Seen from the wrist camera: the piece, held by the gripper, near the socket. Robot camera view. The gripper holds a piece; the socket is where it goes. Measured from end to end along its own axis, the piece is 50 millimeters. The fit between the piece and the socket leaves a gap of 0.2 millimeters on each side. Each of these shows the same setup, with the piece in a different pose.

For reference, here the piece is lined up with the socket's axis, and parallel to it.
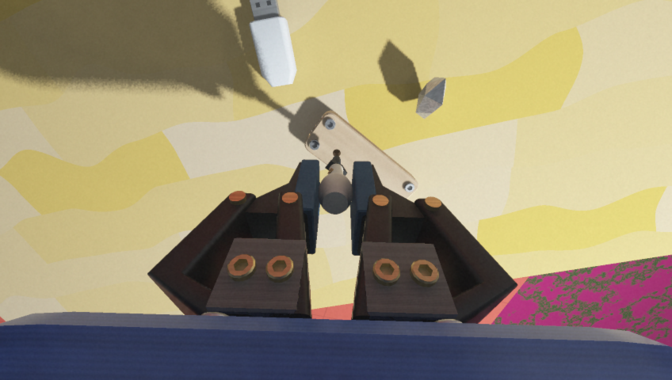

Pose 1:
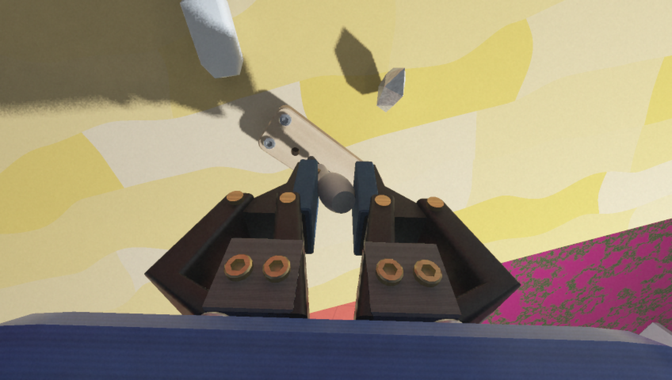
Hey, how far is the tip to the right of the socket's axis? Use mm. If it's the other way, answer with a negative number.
8.1
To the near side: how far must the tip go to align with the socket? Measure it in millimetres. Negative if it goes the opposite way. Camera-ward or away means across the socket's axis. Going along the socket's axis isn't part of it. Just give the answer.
3.0
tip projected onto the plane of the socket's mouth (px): (310, 157)

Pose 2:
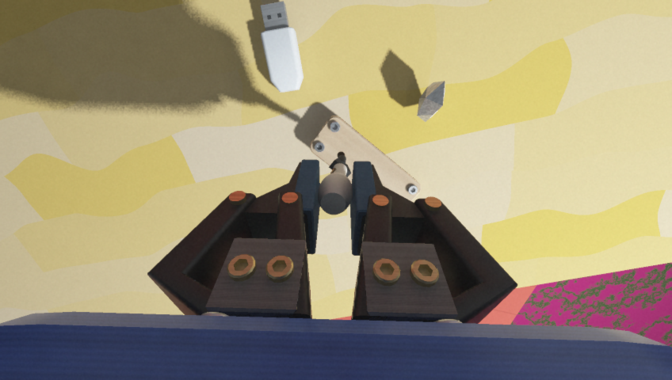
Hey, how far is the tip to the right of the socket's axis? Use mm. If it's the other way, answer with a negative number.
0.5
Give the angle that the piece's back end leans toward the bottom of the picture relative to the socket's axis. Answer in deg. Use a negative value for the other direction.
6
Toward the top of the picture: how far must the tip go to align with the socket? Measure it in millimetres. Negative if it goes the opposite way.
-1.3
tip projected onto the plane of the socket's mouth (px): (341, 153)

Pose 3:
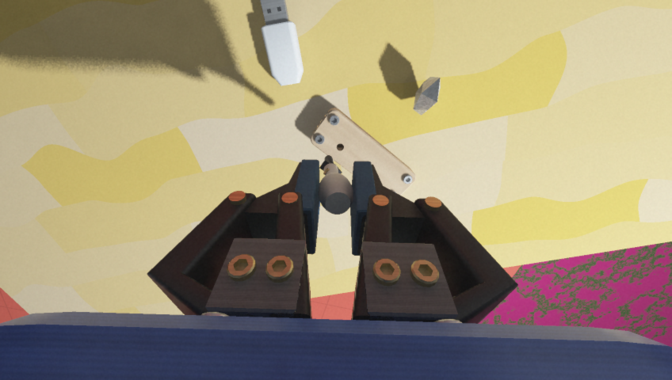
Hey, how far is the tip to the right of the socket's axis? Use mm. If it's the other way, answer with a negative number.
-6.3
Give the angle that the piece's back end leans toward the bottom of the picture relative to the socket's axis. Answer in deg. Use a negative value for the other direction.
0
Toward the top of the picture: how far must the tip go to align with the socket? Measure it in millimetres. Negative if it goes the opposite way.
0.0
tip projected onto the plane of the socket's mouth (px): (329, 147)

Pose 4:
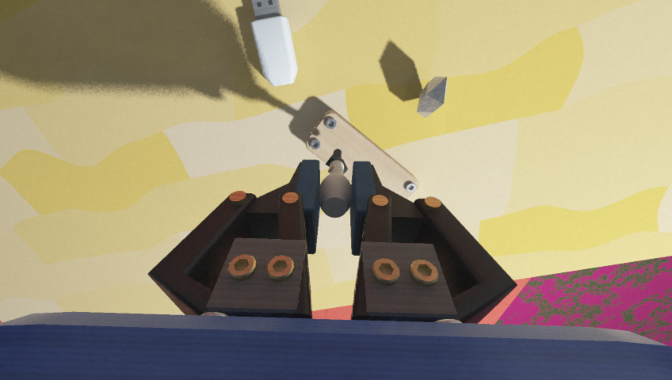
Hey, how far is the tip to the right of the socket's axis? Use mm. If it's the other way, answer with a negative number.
-0.2
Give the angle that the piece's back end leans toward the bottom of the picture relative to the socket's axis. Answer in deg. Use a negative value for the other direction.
7
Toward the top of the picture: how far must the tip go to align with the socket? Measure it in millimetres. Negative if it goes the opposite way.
-3.2
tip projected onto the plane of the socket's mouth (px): (337, 147)

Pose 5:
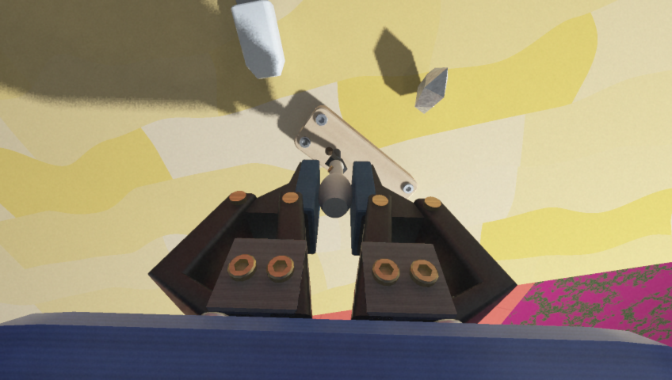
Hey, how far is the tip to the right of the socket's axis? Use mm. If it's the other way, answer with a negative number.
3.9
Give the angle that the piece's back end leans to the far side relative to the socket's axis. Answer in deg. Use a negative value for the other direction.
7
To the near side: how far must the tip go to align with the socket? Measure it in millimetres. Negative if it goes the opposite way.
-0.5
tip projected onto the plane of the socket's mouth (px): (336, 150)

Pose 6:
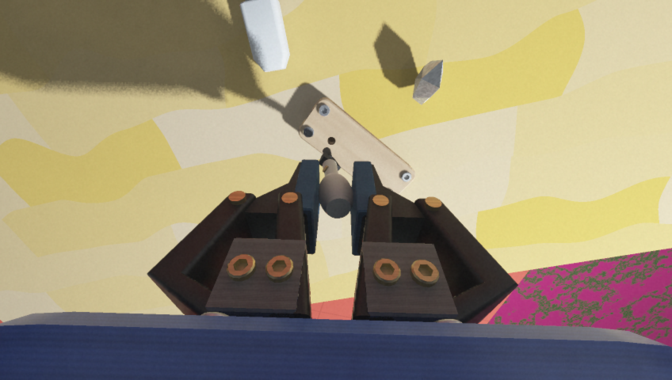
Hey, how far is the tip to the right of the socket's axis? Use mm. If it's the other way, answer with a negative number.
-2.2
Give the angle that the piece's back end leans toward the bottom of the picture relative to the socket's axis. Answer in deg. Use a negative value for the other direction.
8
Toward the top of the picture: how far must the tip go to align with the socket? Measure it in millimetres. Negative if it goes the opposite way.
2.4
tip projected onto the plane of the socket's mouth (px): (327, 145)

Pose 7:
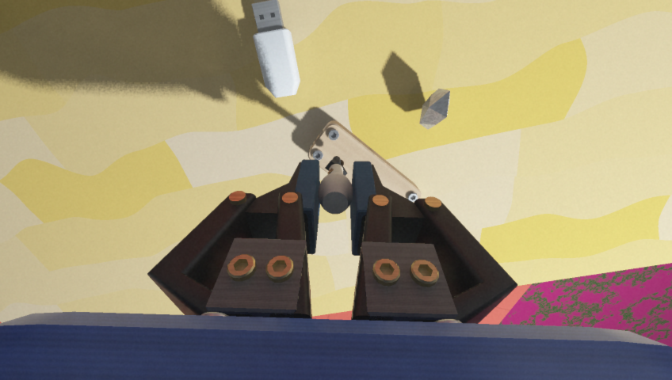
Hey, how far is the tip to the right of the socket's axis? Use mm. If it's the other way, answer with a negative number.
-1.9
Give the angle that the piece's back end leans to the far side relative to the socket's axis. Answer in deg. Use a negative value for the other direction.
0
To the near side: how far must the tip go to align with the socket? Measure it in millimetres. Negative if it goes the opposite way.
-5.0
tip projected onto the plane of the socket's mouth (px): (336, 154)
